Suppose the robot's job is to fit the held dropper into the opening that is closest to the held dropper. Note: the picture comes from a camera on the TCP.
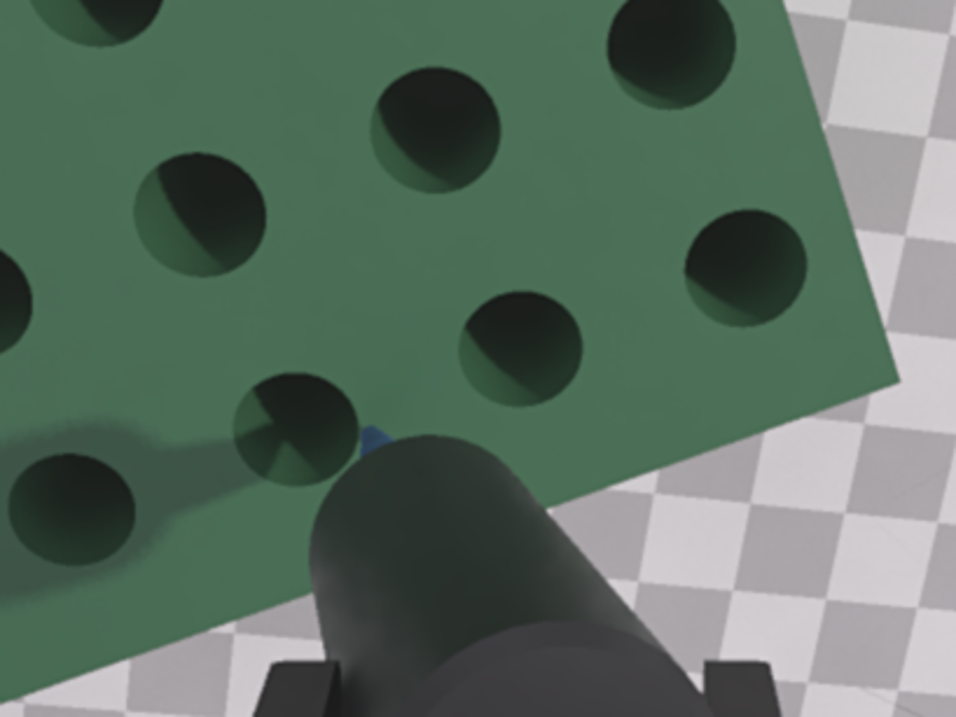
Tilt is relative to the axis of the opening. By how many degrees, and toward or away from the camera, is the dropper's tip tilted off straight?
15 degrees, away from the camera.

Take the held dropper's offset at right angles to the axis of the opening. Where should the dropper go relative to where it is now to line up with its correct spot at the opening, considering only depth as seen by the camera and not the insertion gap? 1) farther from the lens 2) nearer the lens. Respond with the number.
1

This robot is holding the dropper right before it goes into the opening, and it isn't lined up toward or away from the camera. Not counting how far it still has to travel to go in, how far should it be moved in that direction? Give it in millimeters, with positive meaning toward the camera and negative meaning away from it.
-2 mm

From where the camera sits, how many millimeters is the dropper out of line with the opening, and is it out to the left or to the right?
9 mm, to the right

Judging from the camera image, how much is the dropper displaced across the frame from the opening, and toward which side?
9 mm toward the right

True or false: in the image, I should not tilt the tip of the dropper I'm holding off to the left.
True

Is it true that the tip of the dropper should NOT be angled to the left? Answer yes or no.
yes

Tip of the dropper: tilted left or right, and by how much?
Left by 6°
